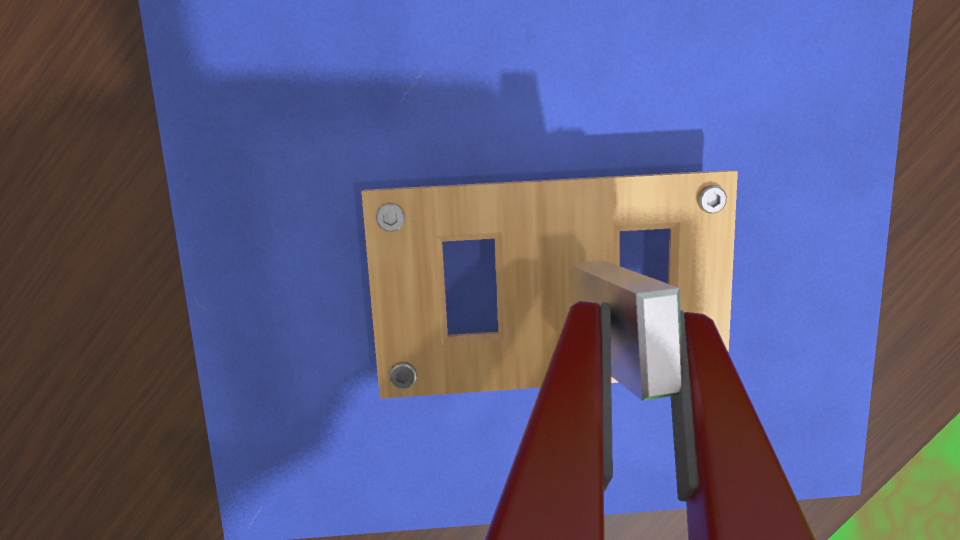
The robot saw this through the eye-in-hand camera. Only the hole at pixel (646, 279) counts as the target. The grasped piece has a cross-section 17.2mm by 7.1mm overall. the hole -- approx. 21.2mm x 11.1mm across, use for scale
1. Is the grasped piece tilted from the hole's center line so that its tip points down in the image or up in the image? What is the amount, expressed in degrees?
down, 7°
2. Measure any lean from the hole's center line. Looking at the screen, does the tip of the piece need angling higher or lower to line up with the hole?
Higher
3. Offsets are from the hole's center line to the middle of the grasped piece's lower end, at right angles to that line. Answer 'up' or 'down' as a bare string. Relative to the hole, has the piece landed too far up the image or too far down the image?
down
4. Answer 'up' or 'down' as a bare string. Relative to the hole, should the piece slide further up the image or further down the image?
up
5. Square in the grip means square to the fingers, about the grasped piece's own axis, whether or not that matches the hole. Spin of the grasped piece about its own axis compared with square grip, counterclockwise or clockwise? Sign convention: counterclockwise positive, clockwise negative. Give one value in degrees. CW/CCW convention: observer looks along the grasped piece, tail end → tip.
+11
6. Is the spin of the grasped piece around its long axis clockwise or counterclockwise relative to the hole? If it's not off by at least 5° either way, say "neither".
neither
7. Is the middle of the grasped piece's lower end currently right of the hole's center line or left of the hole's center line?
left
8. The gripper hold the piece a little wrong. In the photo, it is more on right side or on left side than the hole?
Left side
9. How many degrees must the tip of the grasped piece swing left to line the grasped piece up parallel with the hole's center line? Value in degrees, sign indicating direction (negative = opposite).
-7
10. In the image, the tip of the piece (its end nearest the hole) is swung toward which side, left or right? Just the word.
left
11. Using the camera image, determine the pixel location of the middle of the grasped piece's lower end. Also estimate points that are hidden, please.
(586, 303)
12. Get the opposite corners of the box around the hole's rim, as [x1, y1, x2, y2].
[620, 229, 672, 327]
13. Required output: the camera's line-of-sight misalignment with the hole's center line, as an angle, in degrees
23°
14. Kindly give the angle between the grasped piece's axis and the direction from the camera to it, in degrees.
22°
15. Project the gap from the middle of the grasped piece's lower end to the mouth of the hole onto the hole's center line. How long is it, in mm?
9 mm
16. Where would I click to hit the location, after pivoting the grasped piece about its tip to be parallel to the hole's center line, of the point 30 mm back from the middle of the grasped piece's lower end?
(625, 359)
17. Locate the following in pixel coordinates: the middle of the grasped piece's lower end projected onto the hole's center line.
(658, 290)
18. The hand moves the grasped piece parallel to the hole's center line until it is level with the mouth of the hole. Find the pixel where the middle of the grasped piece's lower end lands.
(578, 290)
